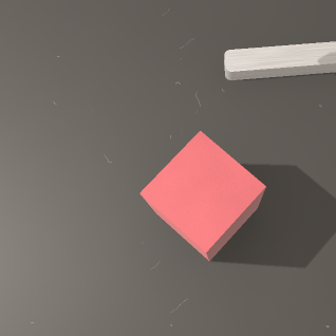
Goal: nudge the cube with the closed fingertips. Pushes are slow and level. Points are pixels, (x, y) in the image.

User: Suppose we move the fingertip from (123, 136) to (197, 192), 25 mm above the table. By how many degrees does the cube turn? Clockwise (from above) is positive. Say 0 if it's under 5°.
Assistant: 0
